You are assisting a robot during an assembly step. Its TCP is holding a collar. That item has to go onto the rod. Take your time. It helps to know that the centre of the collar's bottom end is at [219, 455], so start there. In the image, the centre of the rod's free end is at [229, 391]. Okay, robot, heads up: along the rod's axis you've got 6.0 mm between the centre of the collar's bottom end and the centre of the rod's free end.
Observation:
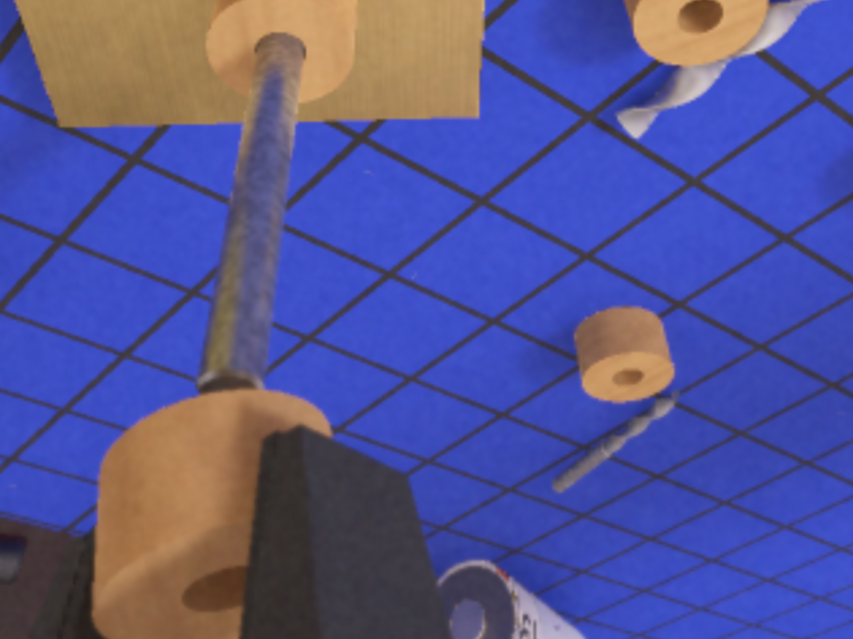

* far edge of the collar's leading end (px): [212, 515]
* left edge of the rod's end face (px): [199, 389]
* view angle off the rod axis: 61 degrees
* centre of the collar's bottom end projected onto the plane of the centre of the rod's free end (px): [228, 391]
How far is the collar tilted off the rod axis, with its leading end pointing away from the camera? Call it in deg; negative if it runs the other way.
5
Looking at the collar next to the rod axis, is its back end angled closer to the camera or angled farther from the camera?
closer
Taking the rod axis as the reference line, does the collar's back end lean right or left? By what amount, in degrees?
11 degrees right
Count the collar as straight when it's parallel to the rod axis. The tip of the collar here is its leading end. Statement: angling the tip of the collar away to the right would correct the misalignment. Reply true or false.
true
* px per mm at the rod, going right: 10.8
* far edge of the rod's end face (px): [227, 406]
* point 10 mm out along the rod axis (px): [212, 503]
